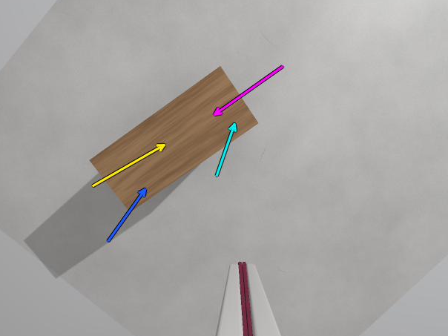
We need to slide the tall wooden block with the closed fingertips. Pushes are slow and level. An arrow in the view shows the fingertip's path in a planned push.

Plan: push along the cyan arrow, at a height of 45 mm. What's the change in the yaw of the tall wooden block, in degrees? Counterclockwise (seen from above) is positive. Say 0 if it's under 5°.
12
